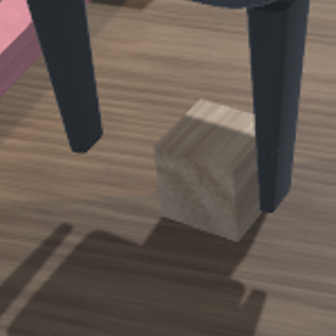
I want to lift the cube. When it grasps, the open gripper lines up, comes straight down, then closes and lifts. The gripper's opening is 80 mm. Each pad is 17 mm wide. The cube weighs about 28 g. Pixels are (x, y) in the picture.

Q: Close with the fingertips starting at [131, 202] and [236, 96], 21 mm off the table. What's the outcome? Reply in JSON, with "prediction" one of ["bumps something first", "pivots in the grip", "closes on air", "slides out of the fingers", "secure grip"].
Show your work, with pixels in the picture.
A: Way in: clear.
The fingers overlap it by 15 mm from their tips.
Width at the pads: 35 mm
Once gripped, the pads press on it head-on.
Weight: about 28 g
Center of mass: [218, 169], 16 mm horizontally from the middle of where it's gripped
The pads can hold that.
Answer: {"prediction": "secure grip"}
